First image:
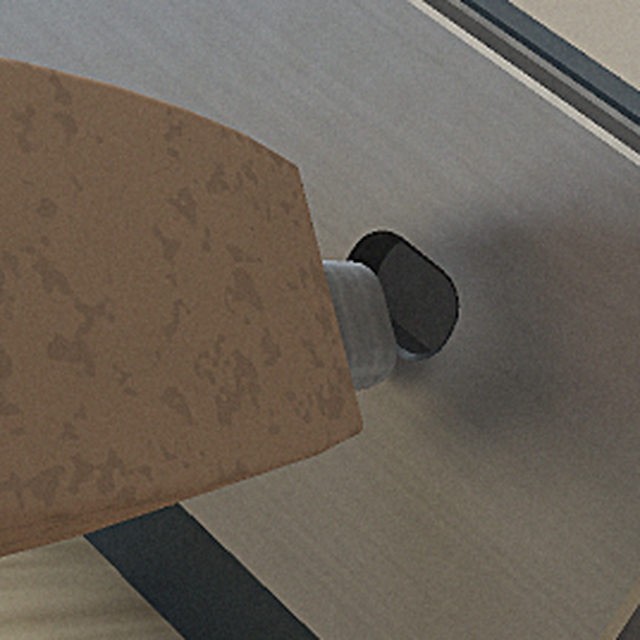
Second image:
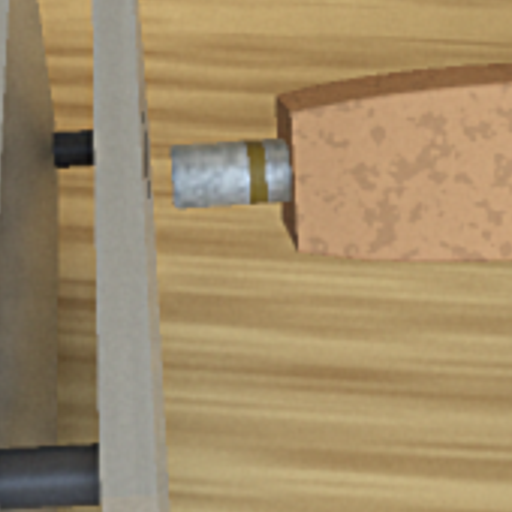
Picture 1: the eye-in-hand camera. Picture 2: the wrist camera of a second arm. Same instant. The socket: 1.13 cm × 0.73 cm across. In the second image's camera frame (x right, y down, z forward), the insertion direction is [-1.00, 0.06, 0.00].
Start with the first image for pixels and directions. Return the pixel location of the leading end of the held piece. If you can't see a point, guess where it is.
(359, 326)

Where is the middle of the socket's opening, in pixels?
(398, 295)

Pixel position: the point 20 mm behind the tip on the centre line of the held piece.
(180, 325)

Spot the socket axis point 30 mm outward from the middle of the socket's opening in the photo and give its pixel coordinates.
(120, 285)

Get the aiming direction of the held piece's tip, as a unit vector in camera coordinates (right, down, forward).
[0.41, 0.00, 0.91]

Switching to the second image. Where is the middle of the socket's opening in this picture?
(146, 157)

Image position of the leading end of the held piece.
(172, 176)

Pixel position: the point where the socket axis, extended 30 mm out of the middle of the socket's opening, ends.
(414, 140)

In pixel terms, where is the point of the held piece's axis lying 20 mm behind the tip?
(349, 165)

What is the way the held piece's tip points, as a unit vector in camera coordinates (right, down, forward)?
[-1.00, 0.06, 0.00]

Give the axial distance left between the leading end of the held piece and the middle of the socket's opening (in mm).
3

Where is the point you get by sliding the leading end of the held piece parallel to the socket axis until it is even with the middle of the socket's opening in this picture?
(148, 178)

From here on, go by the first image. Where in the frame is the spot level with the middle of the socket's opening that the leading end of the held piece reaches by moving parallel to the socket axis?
(379, 326)

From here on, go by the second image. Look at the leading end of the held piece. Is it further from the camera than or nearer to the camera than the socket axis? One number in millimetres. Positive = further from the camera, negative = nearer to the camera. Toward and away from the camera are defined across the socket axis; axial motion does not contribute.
2

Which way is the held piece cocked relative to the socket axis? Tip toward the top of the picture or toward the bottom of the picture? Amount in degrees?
0 deg

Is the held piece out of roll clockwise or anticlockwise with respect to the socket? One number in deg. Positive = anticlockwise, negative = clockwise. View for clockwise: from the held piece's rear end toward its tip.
-38

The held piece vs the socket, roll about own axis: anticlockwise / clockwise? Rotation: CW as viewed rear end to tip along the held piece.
Clockwise
